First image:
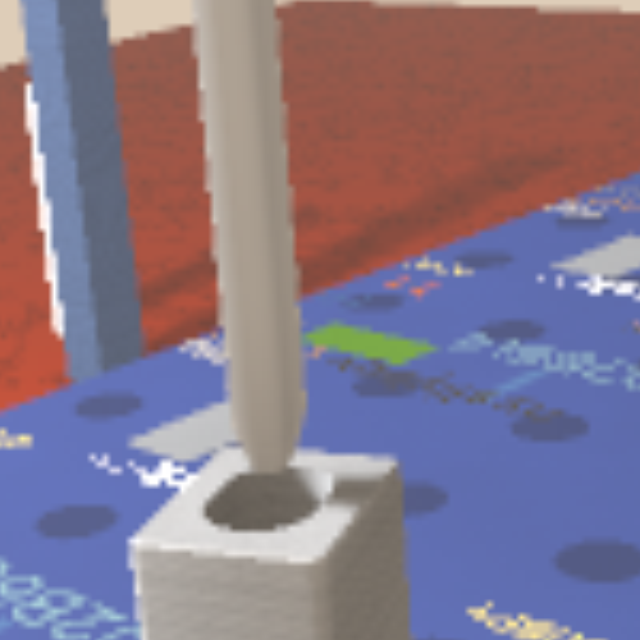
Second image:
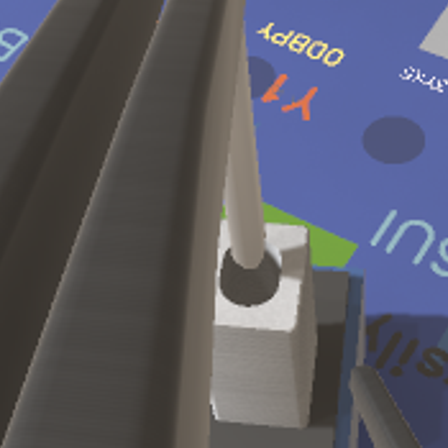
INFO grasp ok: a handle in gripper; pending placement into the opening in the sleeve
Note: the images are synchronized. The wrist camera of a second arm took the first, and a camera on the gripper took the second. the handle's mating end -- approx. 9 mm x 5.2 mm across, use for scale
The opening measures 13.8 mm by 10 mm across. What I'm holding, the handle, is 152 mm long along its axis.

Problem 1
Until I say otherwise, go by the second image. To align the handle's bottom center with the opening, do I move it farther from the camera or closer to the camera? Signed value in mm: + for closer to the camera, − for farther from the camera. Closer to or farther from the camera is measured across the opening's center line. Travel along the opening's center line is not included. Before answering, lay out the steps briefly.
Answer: The second image: bottom at [250, 255], opening at [250, 272]
The first image: bottom at [273, 460], opening at [269, 497]
Let g be the gap along the axis, d the offset away from the second image's camera, and s the offset to the right in the second image
s ≈ 0.4 mm
In the second image it looks 2.7 mm out along the axis: 0.53 g + 0.85 d = 2.7
In the first image it looks 3.1 mm out along the axis: 0.92 g + 0.39 d - 0.06 s = 3.1
Solving: g = 2.8 mm, d = 1.4 mm
Answer: 1.4

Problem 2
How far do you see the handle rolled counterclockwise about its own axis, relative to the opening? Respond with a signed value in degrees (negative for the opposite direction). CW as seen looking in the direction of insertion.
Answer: 3

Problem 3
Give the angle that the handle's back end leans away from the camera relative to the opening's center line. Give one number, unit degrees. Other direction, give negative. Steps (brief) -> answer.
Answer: If it were straight, the handle would be seen about 33° from end-on
It's seen about 32° from end-on
Its back end leans 33 - 32 = 1° closer to the camera, so its bottom points farther from the camera
Answer: -1

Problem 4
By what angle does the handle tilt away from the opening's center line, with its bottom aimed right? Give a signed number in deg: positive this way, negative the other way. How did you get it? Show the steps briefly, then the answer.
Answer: Bottom at [250, 255]
30 mm back along its center line: [237, 150]
If it were straight, that would be at [235, 148]
The difference has a component of 0.8 px right
At about 6.85 px/mm, that's 0.8 / 6.85 = 0.1 mm
Its back end leans asin(0.1 / 30) = 0° that way
Answer: 0
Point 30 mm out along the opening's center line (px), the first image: [238, 153]
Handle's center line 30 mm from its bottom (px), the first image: [243, 115]
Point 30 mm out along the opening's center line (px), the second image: [235, 167]
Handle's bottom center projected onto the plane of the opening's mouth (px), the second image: [252, 264]
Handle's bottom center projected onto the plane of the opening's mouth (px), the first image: [276, 489]
